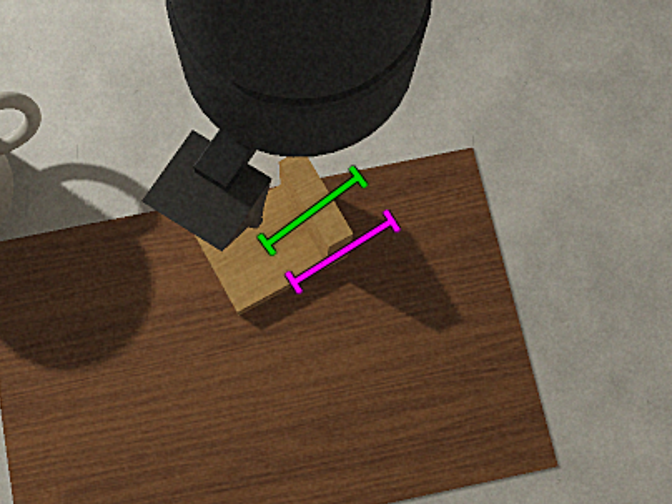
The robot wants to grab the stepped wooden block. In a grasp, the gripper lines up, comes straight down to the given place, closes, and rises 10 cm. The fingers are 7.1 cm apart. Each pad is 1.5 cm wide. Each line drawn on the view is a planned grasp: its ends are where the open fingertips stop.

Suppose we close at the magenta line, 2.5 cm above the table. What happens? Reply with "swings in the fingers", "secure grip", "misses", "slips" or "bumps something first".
secure grip
